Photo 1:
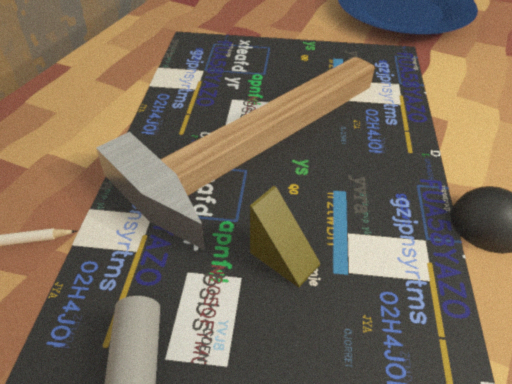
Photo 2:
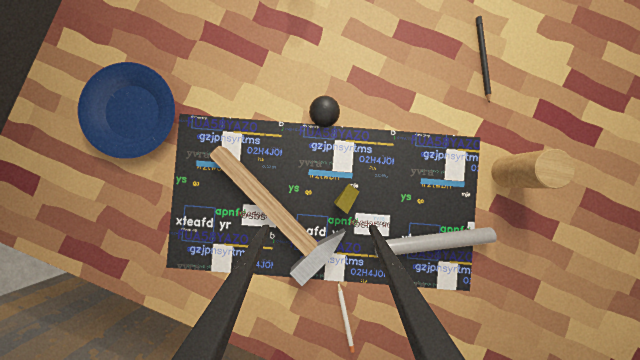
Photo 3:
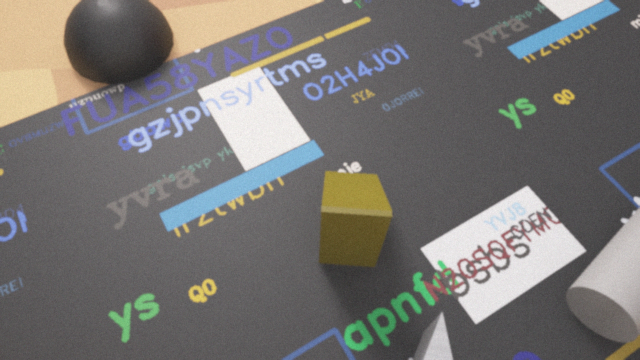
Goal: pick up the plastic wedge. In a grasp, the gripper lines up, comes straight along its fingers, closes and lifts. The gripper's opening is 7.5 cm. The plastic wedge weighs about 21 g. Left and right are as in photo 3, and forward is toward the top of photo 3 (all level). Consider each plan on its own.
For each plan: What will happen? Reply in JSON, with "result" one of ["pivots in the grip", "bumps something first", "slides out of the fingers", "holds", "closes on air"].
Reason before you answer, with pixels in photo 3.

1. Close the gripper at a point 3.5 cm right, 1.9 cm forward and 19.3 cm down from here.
Open fingertips: (275, 284) and (445, 172)
Their height above the table: 2.9 cm
Way in: clear.
The fingers overlap it by 2.0 cm from their tips.
They meet a corner or a slope.
That's too steep for friction to hold.
Answer: {"result": "slides out of the fingers"}

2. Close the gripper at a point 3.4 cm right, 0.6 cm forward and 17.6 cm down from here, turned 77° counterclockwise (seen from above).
Open fingertips: (323, 144) and (427, 358)
Their height above the table: 4.6 cm
Way in: clear.
The fingers overlap it by 0.2 cm from their tips.
They meet a corner or a slope.
That's too steep for friction to hold.
Answer: {"result": "slides out of the fingers"}

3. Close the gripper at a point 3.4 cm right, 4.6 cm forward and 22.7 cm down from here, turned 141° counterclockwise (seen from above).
Open fingertips: (266, 194) and (437, 205)
Their height above the table: -0.5 cm
Way in: a finger hits the table at (440, 192).
Answer: {"result": "bumps something first"}
